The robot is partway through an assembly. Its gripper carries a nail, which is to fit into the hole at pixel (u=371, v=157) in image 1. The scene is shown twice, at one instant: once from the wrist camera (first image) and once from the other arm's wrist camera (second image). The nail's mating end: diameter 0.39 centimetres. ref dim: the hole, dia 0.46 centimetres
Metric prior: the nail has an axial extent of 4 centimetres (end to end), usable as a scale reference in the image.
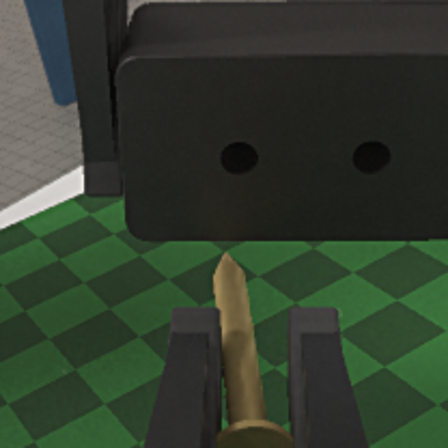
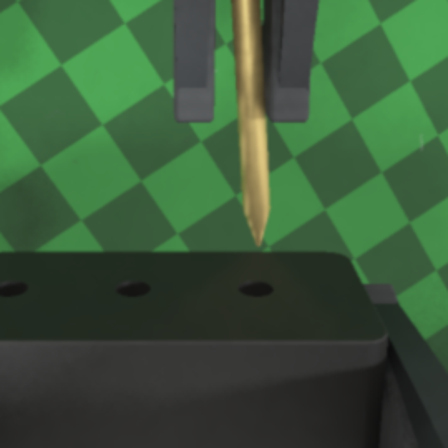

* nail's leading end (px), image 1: [226, 254]
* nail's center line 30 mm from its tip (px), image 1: [245, 401]
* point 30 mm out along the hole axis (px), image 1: [403, 306]
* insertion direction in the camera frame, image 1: [0.03, -0.45, 0.89]
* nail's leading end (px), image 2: [258, 245]
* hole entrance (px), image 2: [133, 288]
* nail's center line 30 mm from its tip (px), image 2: [247, 43]
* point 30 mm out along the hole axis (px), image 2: [130, 60]
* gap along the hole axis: 0.2 mm
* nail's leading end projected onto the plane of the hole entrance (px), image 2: [258, 246]
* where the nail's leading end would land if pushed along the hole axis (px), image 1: [226, 254]
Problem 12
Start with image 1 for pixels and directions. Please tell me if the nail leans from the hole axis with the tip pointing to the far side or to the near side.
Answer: far side
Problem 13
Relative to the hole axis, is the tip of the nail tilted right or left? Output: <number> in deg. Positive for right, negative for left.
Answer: -5
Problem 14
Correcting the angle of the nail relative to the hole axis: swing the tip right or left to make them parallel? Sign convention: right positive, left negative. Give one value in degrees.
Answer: 5
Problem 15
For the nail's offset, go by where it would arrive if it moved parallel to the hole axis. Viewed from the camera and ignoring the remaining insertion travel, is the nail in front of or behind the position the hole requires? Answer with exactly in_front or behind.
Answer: behind
